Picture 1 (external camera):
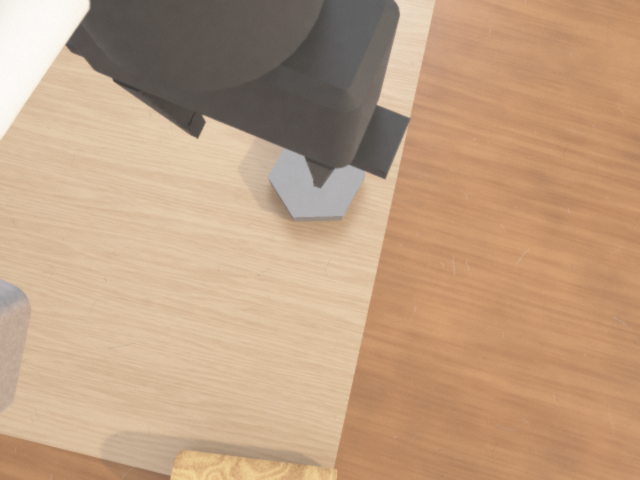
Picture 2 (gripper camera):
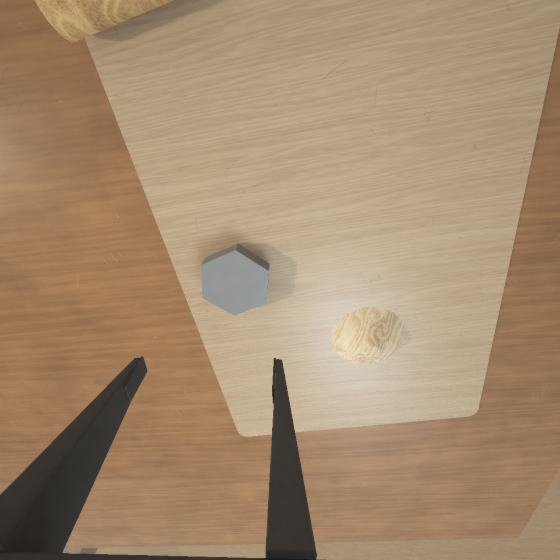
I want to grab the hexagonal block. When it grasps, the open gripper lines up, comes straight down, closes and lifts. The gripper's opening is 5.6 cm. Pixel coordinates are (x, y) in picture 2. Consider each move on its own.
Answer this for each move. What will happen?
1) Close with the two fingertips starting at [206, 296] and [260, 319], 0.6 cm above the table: A finger hits the hexagonal block on the way in.
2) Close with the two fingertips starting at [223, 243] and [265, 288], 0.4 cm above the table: A finger hits the hexagonal block on the way in.
